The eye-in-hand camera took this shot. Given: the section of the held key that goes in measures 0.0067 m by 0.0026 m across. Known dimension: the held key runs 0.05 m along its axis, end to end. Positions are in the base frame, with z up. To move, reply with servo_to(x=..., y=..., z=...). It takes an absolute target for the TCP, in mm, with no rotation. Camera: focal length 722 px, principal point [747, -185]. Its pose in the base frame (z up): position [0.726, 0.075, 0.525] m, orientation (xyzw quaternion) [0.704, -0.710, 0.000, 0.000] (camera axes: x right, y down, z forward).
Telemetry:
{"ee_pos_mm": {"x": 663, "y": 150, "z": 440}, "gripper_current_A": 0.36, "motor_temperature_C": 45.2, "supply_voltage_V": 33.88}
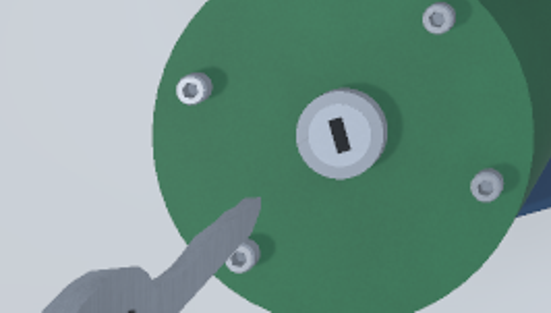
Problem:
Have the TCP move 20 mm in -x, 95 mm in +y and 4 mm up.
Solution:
servo_to(x=643, y=245, z=444)
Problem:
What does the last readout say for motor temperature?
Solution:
45.2 C
